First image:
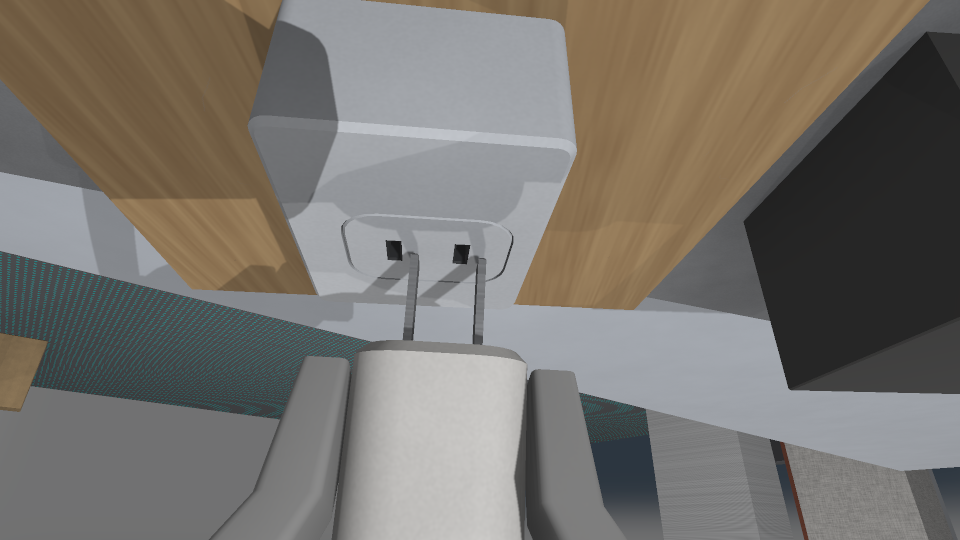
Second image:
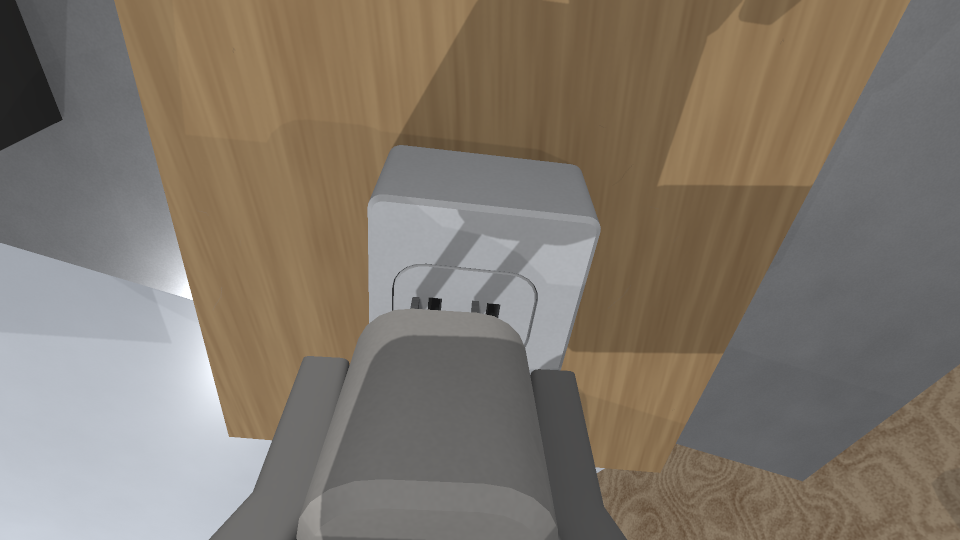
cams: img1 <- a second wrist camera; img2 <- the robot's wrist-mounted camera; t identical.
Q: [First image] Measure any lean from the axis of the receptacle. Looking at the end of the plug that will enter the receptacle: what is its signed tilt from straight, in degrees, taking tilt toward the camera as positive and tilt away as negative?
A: 9°

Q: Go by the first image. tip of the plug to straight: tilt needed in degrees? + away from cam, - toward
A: +9°

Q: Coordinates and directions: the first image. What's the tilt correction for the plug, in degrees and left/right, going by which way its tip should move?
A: 2° left

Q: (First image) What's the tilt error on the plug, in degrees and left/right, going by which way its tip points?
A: 2° right

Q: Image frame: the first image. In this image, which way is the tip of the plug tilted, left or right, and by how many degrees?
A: Right, 2 degrees

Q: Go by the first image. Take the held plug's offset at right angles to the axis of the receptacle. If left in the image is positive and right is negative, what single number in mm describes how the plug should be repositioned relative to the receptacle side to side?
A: +4.0 mm

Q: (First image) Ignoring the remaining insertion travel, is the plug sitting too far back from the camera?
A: Yes.

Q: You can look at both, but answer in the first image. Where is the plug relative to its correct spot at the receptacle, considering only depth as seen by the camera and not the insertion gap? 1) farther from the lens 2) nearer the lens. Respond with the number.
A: 1

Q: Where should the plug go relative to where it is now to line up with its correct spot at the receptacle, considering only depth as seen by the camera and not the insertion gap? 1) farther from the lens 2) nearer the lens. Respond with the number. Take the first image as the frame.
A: 2
